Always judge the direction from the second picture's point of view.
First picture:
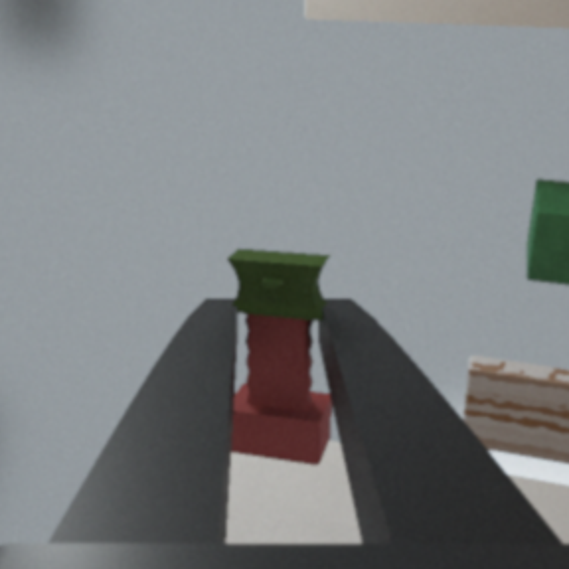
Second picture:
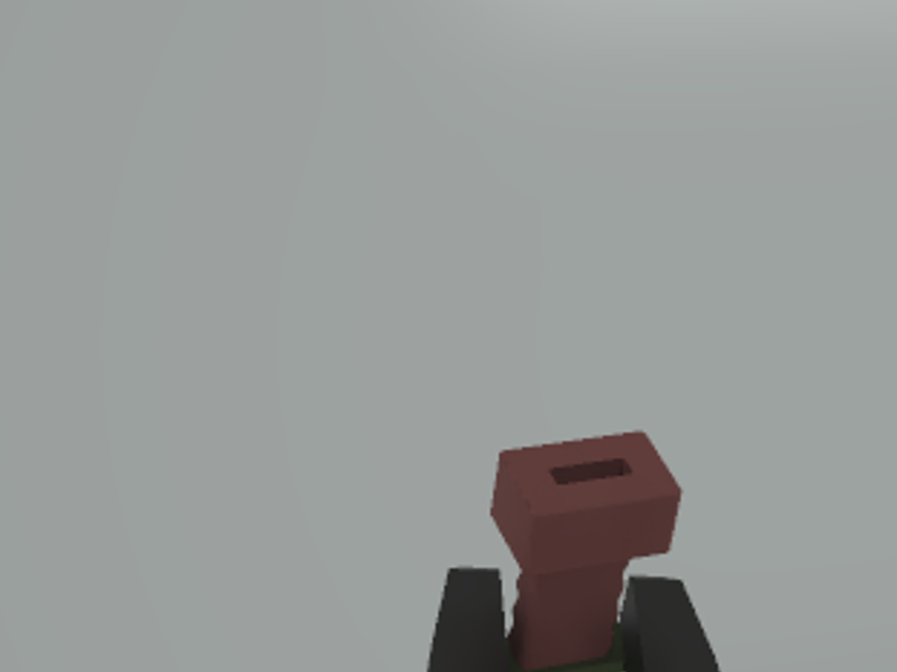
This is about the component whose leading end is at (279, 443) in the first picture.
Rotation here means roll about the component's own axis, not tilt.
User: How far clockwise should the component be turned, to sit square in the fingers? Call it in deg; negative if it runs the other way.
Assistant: 16.9
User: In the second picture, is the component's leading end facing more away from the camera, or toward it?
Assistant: Toward
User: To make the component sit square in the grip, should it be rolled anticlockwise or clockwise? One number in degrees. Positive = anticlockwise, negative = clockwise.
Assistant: -16.9
